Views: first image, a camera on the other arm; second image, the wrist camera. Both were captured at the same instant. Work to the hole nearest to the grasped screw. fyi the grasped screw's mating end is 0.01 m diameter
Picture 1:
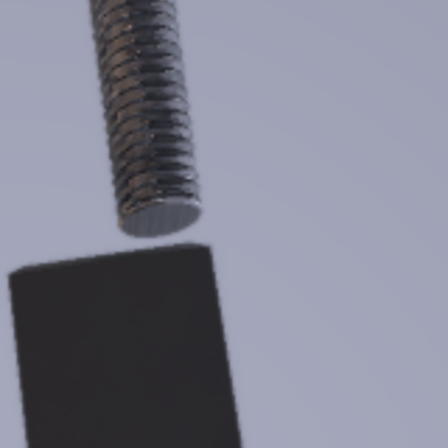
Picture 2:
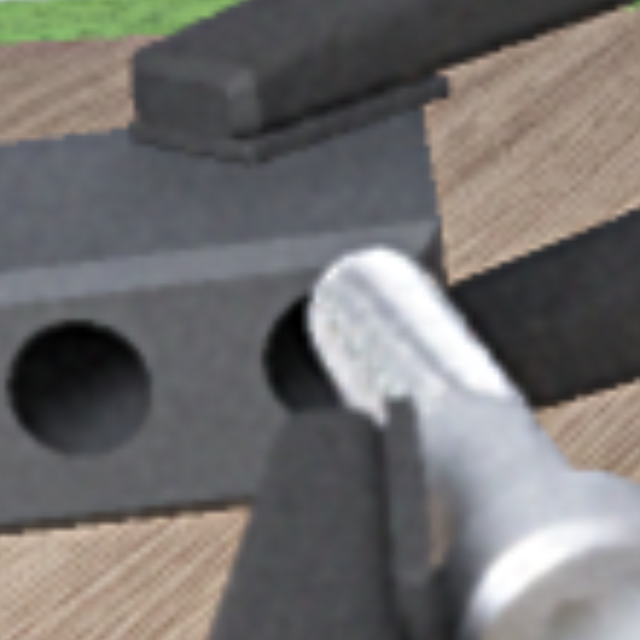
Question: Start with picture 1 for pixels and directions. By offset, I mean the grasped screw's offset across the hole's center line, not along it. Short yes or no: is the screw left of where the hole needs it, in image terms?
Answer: No
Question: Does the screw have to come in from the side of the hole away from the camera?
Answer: No
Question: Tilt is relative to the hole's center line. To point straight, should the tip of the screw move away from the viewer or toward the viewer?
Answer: toward
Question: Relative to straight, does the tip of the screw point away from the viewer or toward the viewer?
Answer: away
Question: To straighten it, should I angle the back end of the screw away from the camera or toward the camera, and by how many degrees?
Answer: Away from the camera, 10 degrees
